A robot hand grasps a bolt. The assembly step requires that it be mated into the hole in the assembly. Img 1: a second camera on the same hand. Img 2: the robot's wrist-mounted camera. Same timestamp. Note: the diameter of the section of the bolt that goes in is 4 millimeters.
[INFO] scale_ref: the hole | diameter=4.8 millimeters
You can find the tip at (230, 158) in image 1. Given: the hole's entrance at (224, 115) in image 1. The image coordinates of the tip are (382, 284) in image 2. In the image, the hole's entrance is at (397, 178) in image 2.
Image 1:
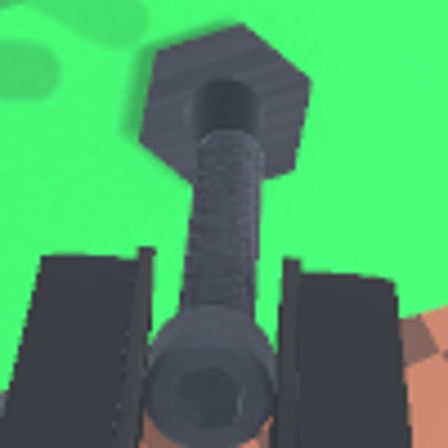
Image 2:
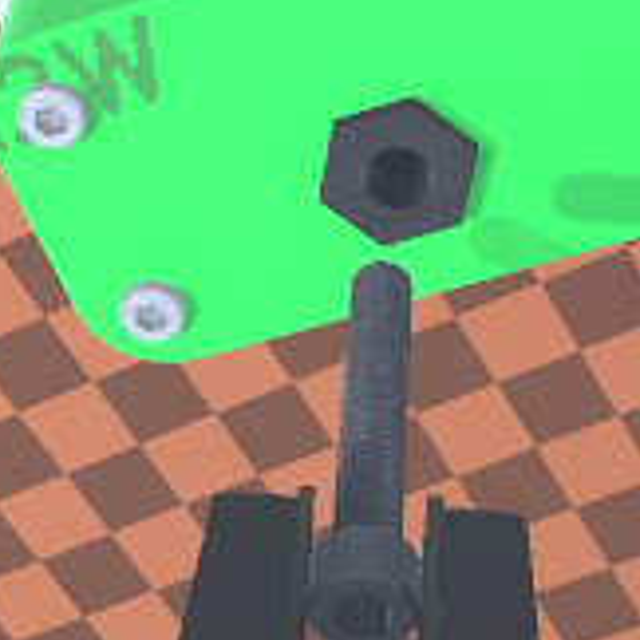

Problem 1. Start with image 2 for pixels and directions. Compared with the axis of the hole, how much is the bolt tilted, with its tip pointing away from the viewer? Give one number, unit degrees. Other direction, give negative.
0.0

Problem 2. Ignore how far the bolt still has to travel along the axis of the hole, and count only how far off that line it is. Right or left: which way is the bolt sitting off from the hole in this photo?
left

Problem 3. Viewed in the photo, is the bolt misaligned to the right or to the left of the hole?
Left

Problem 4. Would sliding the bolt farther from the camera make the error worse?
Yes
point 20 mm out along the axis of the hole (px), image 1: (211, 244)
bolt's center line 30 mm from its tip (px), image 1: (209, 390)
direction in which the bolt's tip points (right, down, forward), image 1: [0.09, -0.37, 0.92]
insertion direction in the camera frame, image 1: [0.09, -0.37, 0.92]
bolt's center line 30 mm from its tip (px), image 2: (363, 605)
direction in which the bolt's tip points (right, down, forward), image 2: [0.08, -0.62, 0.78]
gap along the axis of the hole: 10.5 mm
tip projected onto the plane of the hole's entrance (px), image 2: (387, 194)
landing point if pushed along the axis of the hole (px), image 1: (236, 96)
